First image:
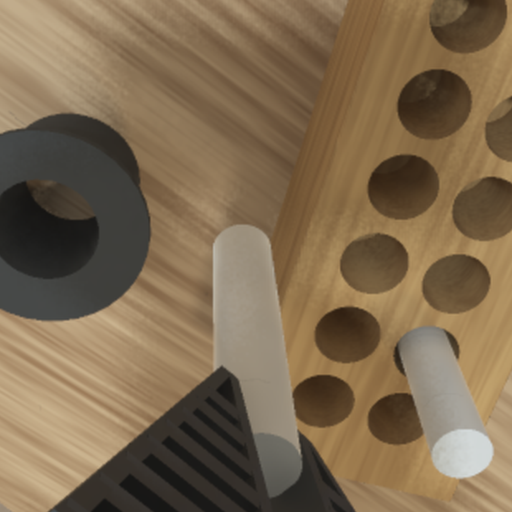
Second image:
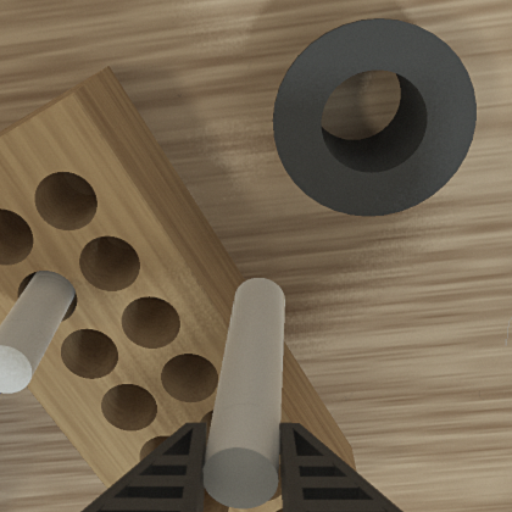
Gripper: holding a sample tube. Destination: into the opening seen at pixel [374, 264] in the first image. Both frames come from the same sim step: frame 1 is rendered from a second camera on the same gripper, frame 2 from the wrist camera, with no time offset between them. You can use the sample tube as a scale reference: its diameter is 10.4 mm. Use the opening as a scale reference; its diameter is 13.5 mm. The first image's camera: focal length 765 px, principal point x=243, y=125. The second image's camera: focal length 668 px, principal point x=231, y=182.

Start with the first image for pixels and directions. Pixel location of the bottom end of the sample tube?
x=241, y=247
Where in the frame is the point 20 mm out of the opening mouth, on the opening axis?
x=392, y=323
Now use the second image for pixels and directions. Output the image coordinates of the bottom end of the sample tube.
x=259, y=298
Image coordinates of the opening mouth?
x=150, y=322
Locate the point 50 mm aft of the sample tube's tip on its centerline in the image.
x=240, y=478
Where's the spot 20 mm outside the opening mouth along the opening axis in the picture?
x=136, y=375
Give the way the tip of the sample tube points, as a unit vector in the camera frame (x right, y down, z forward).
[0.09, -0.33, 0.94]
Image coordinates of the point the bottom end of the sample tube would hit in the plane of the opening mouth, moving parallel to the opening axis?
x=259, y=276
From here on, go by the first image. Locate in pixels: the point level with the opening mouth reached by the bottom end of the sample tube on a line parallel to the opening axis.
x=242, y=222
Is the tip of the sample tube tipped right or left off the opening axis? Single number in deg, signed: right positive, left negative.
-2
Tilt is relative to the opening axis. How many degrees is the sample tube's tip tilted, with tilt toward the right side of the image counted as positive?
-2°
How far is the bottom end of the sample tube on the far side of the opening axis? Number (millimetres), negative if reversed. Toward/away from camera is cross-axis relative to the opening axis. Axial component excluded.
-13
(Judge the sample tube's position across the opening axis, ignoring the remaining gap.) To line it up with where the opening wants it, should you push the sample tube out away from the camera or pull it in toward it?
Push out
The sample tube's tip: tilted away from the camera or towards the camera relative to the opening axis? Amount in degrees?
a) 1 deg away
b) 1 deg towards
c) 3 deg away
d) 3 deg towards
d
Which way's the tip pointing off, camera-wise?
Toward the camera.
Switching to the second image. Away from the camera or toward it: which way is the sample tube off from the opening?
toward
